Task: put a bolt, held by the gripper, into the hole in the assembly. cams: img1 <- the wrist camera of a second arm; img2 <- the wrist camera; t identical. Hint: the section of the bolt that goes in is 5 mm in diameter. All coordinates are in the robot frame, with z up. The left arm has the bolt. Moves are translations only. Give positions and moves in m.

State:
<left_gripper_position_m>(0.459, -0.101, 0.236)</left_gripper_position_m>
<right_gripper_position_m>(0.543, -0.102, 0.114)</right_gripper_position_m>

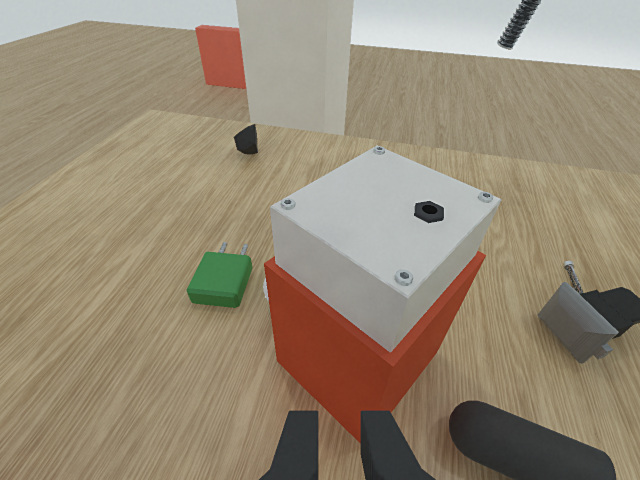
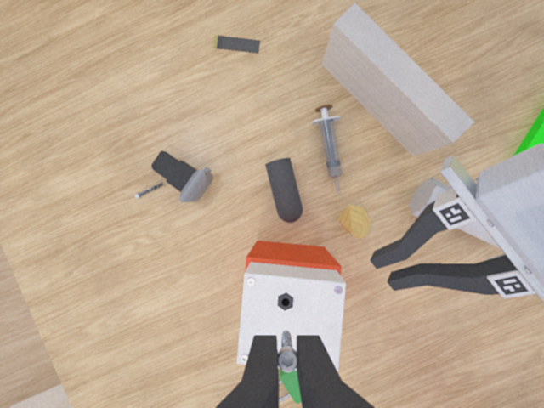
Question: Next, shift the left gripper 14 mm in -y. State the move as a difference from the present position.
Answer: (0.000, -0.014, 0.000)
